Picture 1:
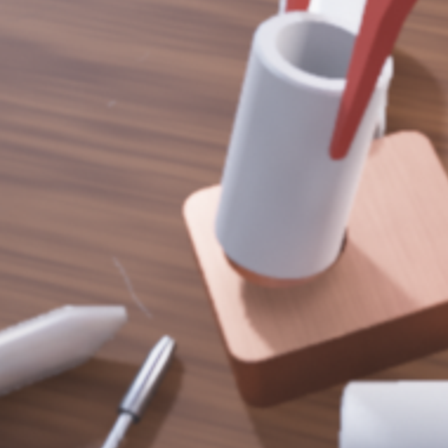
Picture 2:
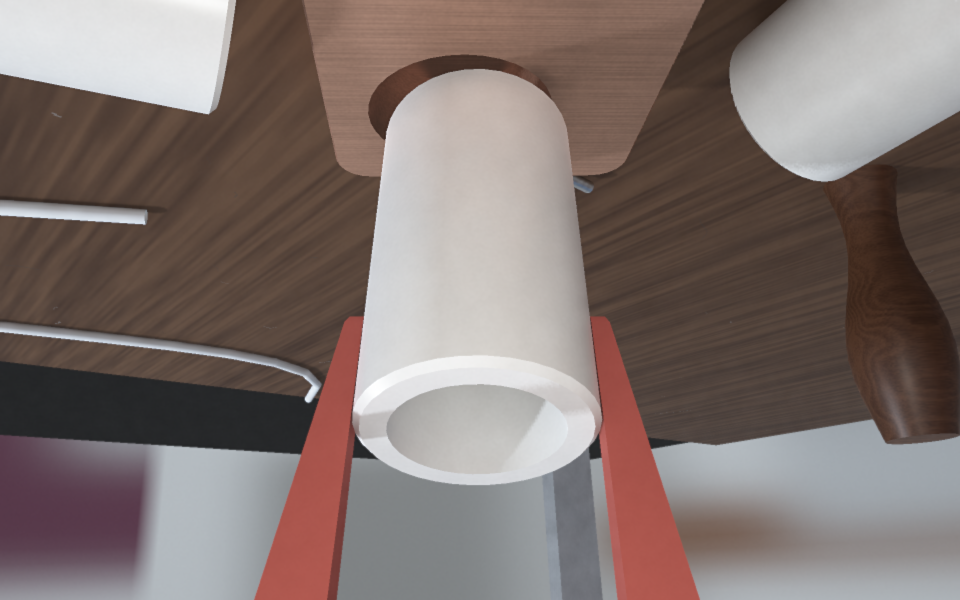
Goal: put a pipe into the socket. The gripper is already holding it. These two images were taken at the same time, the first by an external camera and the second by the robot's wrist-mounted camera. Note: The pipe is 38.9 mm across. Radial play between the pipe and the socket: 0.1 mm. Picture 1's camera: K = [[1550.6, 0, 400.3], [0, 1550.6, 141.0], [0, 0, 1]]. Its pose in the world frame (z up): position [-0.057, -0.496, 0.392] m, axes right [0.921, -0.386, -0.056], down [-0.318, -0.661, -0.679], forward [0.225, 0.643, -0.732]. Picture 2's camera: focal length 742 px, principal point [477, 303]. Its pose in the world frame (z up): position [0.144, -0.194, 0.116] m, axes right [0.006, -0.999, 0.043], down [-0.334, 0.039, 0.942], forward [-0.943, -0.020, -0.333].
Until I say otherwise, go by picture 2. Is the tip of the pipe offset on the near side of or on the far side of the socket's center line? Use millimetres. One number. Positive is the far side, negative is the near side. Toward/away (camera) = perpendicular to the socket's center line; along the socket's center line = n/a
3.0
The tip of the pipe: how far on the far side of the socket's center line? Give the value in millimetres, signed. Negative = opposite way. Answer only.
3.0
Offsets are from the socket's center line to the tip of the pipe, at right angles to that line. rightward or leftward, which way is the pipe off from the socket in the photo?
rightward
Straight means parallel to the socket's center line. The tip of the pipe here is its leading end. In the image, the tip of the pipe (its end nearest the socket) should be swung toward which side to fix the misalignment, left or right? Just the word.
left
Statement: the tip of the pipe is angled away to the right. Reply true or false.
true
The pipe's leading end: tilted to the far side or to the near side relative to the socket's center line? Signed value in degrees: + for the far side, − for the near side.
20
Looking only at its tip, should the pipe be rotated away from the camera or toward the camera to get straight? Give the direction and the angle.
Toward the camera, 20°
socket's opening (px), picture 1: [284, 237]
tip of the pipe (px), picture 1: [276, 233]
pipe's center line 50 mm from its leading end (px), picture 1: [310, 103]
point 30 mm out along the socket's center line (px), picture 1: [273, 172]
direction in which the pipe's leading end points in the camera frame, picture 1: [-0.24, 0.77, 0.59]
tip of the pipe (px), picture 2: [477, 148]
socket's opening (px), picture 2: [460, 114]
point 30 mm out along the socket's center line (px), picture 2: [465, 242]
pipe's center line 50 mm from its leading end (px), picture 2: [477, 336]
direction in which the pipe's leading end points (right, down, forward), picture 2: [0.00, -0.78, 0.63]
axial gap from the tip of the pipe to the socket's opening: 6.7 mm
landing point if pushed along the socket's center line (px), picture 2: [475, 121]
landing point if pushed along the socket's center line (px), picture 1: [279, 247]
